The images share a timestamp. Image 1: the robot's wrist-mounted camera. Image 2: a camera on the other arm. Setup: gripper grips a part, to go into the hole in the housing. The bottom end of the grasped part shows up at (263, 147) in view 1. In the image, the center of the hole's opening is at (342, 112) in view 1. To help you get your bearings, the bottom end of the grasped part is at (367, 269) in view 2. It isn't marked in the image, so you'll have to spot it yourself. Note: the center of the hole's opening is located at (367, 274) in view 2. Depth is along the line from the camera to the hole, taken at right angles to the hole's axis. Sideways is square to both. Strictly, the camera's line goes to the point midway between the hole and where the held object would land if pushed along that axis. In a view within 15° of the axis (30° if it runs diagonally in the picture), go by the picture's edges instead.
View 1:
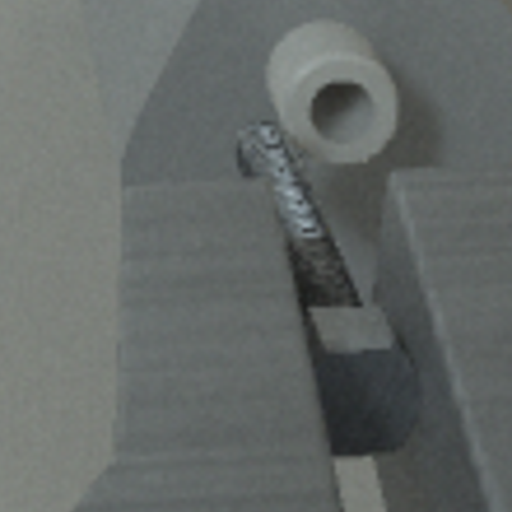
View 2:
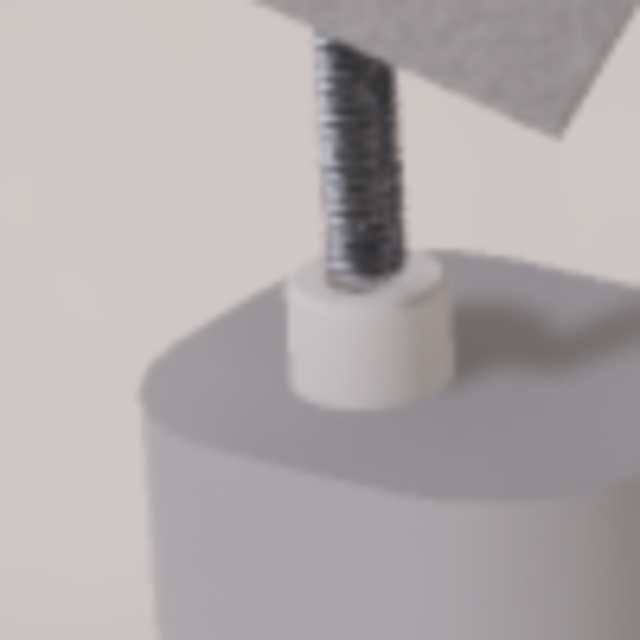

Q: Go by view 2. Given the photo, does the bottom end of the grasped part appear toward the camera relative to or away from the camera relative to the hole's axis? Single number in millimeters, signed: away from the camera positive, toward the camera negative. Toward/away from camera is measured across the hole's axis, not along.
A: -5.9
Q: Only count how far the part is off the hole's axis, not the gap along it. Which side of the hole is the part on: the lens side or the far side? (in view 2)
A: the lens side
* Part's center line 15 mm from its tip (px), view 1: (313, 276)
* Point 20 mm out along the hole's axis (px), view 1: (429, 281)
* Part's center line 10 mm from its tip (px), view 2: (356, 77)
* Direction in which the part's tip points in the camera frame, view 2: [-0.03, 0.94, 0.34]
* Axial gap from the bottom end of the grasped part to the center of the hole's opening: 2.9 mm
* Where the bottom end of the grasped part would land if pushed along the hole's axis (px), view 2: (370, 325)
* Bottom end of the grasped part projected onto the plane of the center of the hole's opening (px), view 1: (255, 126)
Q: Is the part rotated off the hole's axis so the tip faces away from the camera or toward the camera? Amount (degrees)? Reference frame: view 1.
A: 0°
